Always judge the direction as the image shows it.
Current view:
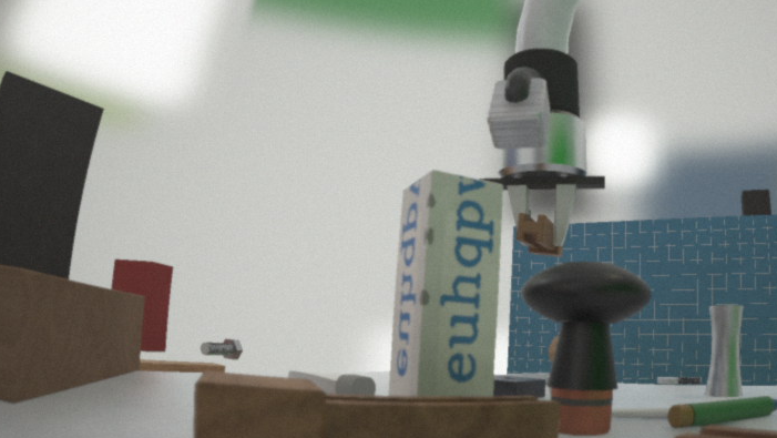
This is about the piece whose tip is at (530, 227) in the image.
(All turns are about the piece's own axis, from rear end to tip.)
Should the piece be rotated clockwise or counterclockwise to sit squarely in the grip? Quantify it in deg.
counterclockwise, 5°
